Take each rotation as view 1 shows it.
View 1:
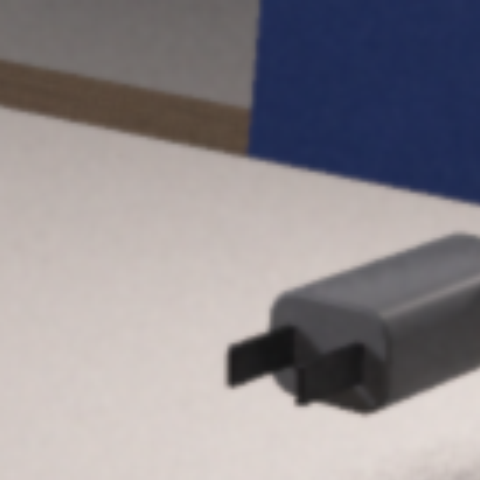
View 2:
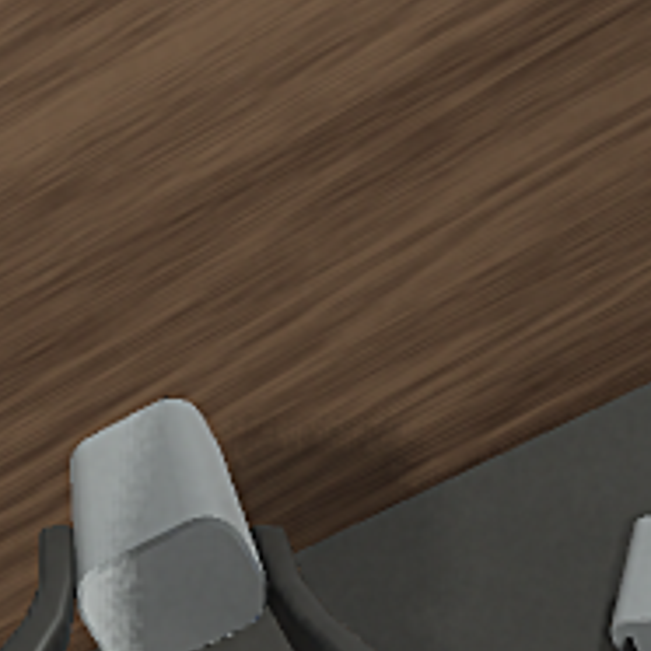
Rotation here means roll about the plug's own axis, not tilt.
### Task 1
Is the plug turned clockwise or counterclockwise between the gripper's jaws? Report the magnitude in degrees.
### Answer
Clockwise, 29.5°

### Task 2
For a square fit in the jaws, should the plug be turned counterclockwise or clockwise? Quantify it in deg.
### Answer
Counterclockwise, 29.5°

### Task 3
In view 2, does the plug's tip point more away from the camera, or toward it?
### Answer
Away
